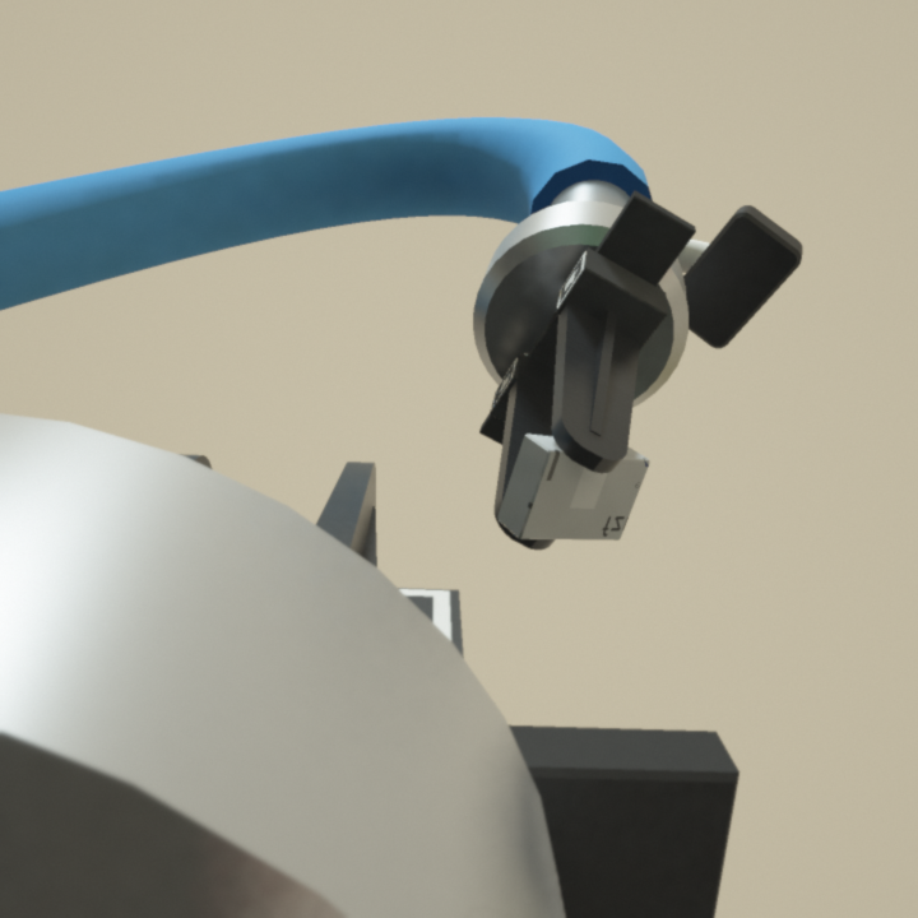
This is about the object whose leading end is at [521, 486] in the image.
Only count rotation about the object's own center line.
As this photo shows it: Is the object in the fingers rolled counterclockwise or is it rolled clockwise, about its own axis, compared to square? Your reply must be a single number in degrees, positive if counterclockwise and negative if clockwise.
+23

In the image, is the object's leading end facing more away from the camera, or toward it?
toward

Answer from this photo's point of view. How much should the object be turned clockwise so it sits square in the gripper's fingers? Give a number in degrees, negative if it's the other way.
+23

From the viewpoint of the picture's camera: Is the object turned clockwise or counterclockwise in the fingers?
counterclockwise
